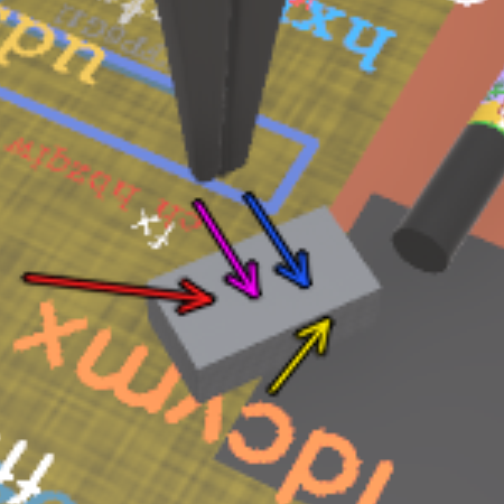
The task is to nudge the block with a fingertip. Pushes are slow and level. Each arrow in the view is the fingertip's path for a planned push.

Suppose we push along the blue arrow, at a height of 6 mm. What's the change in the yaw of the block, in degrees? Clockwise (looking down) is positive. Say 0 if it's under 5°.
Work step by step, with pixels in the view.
The push goes from [248, 196] to [305, 283].
In the view, it goes mostly down.
The center of mass is at [262, 303]. Projected to the push's height, it's at [262, 309].
The push's line passes right of the center of mass.
Pushing down, right of the center of mass, turns it clockwise.
Answer: 23
